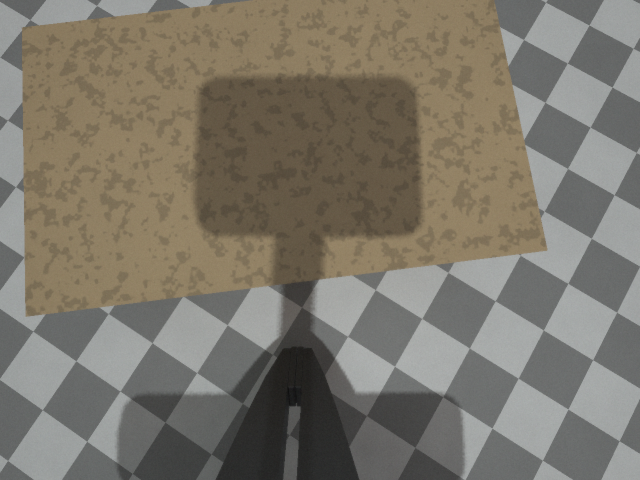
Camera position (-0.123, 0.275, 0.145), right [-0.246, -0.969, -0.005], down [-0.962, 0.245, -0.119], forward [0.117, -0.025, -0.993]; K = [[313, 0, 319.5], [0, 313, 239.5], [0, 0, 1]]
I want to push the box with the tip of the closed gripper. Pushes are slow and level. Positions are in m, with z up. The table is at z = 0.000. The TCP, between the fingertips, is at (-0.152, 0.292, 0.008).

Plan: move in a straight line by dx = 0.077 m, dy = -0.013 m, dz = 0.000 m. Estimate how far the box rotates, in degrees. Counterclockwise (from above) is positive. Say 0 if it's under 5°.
0
